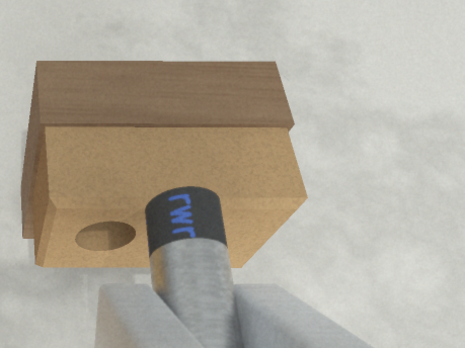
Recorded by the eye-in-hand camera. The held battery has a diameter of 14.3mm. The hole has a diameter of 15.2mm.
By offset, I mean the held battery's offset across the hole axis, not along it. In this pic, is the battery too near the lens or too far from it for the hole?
Too near

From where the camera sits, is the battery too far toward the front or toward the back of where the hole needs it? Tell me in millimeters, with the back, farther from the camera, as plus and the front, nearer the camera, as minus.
-24 mm

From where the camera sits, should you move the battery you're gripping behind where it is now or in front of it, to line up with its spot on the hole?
Behind

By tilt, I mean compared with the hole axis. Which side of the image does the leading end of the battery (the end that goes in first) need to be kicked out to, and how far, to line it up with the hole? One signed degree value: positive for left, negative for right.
3°

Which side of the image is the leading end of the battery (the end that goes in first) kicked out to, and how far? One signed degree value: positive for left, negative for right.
-3°

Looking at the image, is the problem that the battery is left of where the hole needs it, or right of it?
It's right of it.

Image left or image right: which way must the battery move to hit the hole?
Image left
